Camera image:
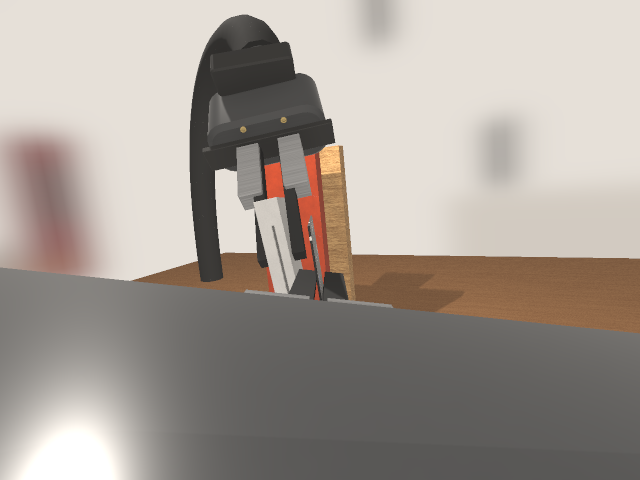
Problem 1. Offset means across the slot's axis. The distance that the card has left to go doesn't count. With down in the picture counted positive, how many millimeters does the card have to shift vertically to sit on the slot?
6.5 mm
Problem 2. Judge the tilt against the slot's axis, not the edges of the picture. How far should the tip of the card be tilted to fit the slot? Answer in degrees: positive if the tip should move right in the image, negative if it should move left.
+1.5°
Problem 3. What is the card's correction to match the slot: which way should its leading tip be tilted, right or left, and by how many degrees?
Right, 1.5 degrees
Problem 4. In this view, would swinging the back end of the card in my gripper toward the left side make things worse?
No
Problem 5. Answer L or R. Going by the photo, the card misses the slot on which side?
R
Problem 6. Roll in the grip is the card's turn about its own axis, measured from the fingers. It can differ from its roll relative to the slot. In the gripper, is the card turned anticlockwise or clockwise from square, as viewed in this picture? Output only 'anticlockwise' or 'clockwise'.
anticlockwise
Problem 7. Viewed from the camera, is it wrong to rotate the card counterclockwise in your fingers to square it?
Yes
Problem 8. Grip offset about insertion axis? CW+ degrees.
-14.9°
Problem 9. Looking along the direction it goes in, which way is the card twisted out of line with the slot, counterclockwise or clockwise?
It's twisted 3.4° clockwise out of line.
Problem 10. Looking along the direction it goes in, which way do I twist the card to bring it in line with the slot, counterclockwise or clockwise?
Twist it 3.4° counterclockwise.
